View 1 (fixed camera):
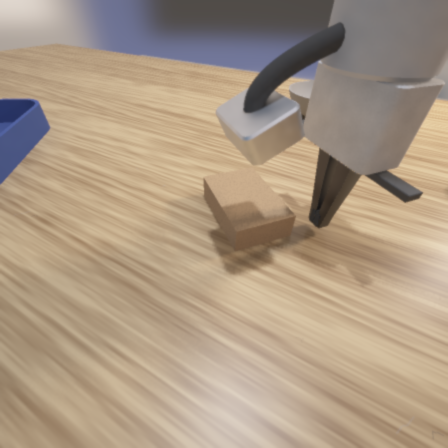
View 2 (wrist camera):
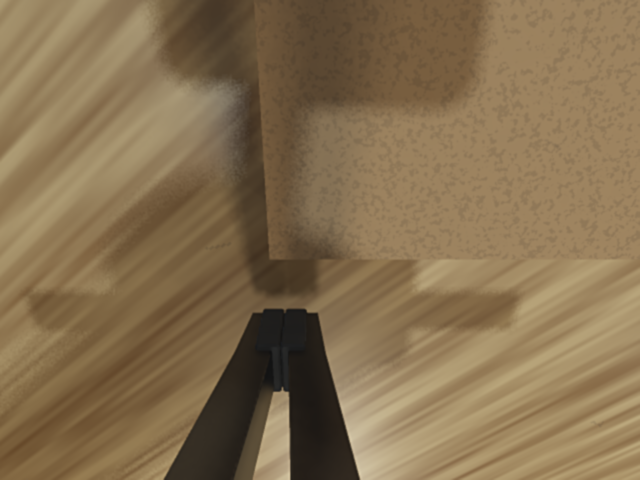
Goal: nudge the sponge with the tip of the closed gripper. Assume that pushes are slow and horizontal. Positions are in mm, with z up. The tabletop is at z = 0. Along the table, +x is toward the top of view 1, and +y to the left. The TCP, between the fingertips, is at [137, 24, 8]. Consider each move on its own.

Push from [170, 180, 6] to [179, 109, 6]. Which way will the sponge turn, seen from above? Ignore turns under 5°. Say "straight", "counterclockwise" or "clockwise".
clockwise

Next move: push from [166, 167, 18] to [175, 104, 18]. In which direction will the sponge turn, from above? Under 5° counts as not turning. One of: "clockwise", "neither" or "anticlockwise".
clockwise

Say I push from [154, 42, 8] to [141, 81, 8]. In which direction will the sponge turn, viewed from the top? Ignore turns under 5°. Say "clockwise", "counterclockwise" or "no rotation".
clockwise

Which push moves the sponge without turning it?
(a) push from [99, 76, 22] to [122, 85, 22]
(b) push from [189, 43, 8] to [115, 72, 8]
(a)

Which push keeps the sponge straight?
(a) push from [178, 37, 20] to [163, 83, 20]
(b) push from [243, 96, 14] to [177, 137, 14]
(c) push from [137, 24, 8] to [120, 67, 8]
(a)
